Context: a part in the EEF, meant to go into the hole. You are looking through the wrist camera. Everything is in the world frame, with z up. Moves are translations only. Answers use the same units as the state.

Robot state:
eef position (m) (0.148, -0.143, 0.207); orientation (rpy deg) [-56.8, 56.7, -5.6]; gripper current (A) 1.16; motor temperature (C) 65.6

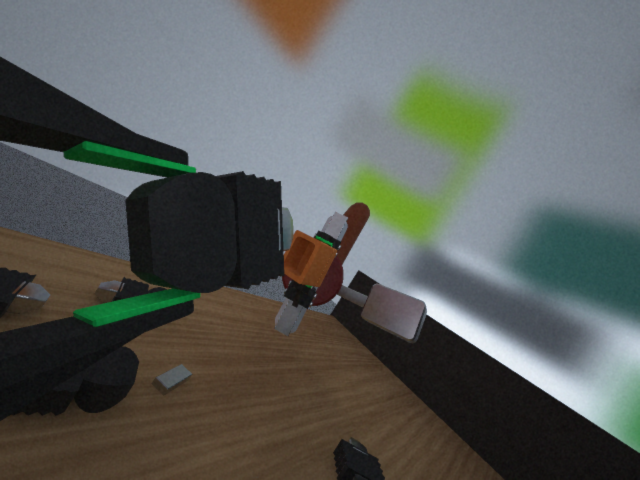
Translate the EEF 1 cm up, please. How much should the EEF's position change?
(0.000, 0.000, 0.010)
